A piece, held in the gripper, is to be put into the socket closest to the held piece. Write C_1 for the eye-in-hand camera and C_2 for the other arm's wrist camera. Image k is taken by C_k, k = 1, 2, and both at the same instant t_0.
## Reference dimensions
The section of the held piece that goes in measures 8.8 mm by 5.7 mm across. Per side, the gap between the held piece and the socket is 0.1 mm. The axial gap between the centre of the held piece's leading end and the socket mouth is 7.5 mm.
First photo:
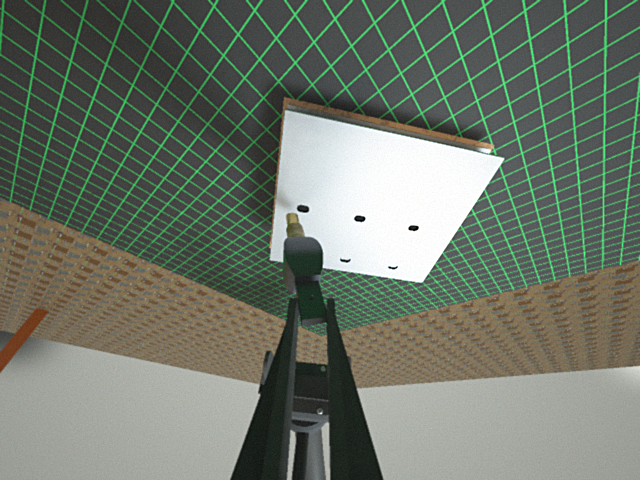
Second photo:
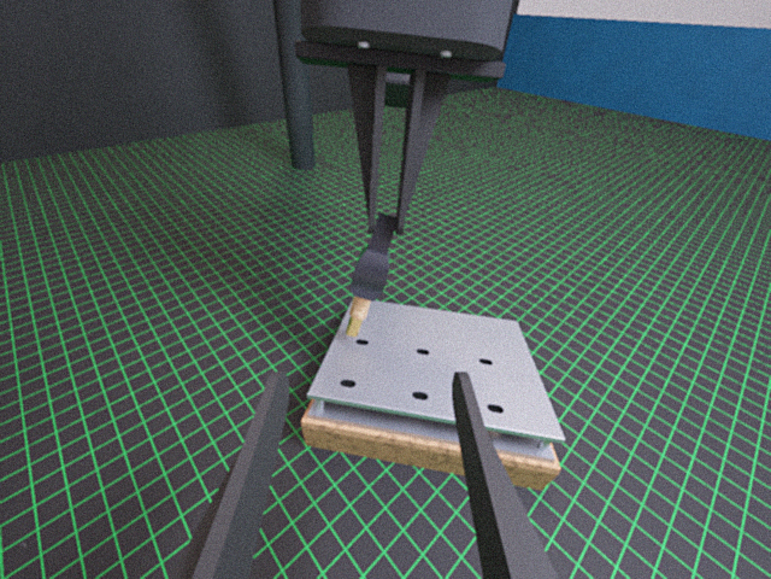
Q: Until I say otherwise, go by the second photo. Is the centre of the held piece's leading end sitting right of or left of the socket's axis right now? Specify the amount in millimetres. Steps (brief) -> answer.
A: Tip at (351, 333), socket at (362, 342)
Gap along the axis ≈ 7.5 mm
Pushed straight in, it lands at (351, 342)
Its miss has a component of 11.0 px left
Scale that way ≈ 1.45 px/mm
Offset = 11.0 / 1.45 = 7.6 mm
Final answer: Left, 7.6 mm
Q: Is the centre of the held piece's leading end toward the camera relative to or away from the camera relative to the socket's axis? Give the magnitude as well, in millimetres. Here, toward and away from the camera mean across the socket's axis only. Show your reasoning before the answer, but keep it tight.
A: The second photo: tip at (351, 333), socket at (362, 342)
The first photo: tip at (291, 216), socket at (303, 208)
Let g be the gap along the axis, d the offset away from the second photo's camera, and s the offset to the right in the second photo
s ≈ -7.6 mm
In the second photo it looks 5.1 mm out along the axis: 0.81 g + 0.59 d + 0.01 s = 5.1
In the first photo it looks 5.8 mm out along the axis: 0.51 g - 0.86 d - 0.1 s = 5.8
Solving: g = 7.4 mm, d = -1.4 mm
Final answer: Toward, 1.4 mm
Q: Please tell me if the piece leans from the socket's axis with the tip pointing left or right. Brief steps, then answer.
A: Tip at (351, 333)
50 mm back along its center line: (371, 269)
If it were straight, that would be at (354, 266)
The difference has a component of 17.1 px right
At about 1.64 px/mm, that's 17.1 / 1.64 = 10.4 mm
Its tail end leans asin(10.4 / 50) = 12° that way, so its tip points left
Final answer: Left
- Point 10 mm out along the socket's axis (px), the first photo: (302, 216)
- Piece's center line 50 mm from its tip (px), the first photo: (302, 265)
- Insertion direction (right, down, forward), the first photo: [0.00, -0.61, 0.79]
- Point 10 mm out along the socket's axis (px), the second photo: (362, 330)
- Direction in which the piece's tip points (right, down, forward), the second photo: [-0.29, 0.84, 0.45]
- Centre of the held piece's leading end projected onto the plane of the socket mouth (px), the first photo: (292, 210)
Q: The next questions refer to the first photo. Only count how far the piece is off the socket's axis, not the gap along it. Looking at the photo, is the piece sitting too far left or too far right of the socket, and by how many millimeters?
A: Too far left, 7.3 mm
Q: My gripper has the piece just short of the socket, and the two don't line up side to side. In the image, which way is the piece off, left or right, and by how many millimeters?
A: Left, 7.3 mm
